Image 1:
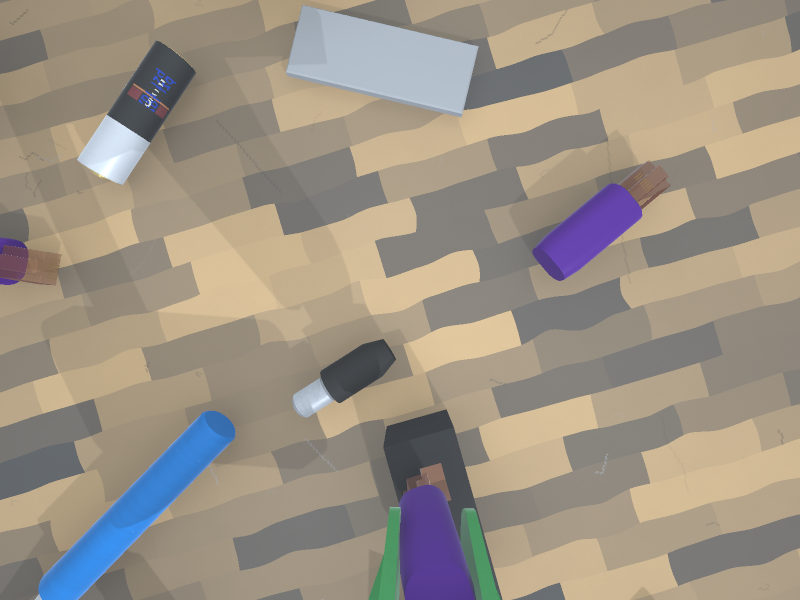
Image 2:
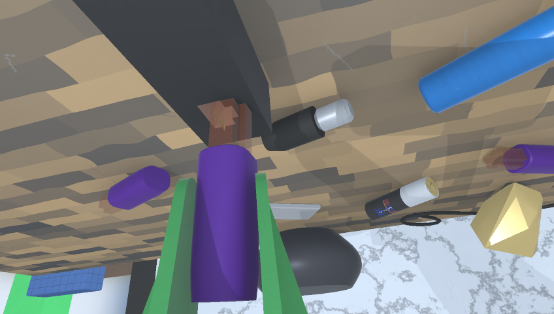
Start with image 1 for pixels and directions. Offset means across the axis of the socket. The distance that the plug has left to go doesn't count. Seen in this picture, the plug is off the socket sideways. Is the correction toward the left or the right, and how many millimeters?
Toward the right, 5 mm
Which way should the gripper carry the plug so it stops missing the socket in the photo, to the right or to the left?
It should carry it to the right.
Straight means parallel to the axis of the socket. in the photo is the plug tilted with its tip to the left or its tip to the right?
left
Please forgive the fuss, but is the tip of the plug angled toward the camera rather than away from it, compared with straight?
No
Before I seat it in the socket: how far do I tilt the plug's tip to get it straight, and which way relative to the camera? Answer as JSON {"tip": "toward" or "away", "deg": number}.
{"tip": "toward", "deg": 3}
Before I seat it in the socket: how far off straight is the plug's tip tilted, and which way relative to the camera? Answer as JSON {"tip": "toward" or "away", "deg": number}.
{"tip": "away", "deg": 3}
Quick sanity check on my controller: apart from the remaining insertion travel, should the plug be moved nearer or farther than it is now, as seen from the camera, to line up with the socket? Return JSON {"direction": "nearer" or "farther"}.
{"direction": "nearer"}
